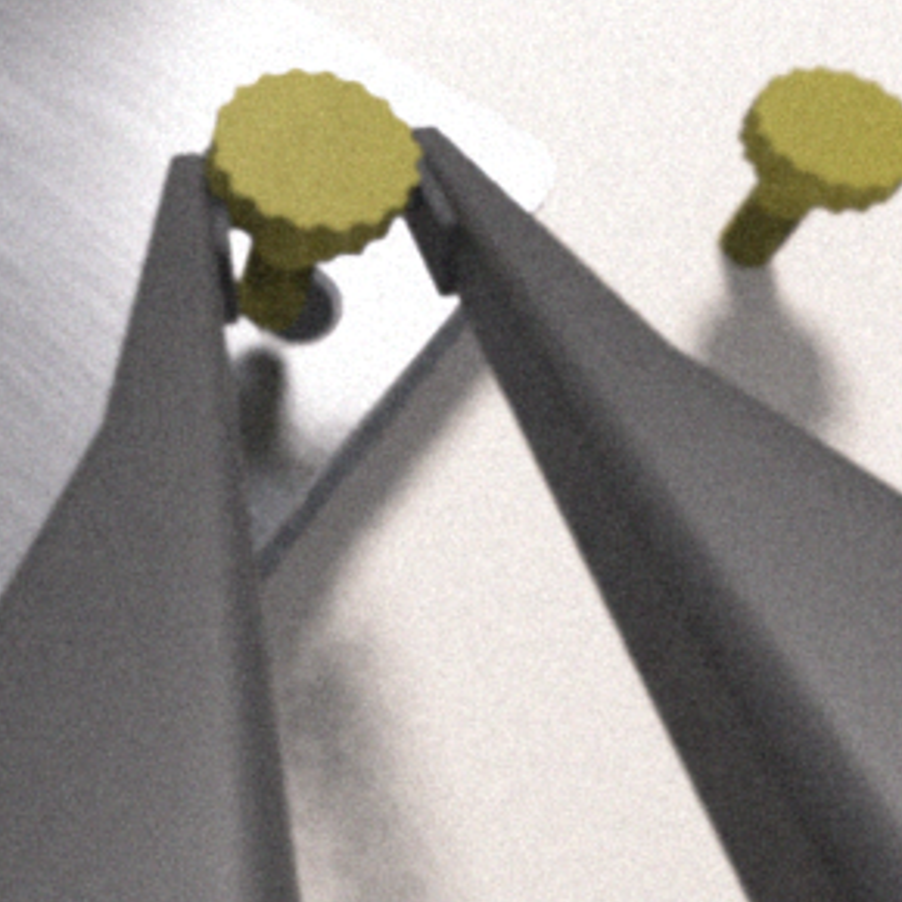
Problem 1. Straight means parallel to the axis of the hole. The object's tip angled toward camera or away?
toward

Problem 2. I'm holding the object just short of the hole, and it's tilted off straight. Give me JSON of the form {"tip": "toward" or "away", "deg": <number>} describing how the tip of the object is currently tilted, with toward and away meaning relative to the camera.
{"tip": "toward", "deg": 2}

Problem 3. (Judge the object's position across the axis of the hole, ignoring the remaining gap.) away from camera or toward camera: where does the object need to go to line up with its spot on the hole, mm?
away from camera, 3.5 mm

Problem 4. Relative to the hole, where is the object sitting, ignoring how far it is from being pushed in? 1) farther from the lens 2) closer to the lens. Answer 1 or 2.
2

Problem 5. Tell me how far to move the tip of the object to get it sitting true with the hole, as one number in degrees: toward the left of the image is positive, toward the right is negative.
-9°

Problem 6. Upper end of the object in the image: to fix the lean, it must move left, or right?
left

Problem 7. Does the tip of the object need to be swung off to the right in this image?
Yes.

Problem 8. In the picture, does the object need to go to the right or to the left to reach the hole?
It needs to go to the right.
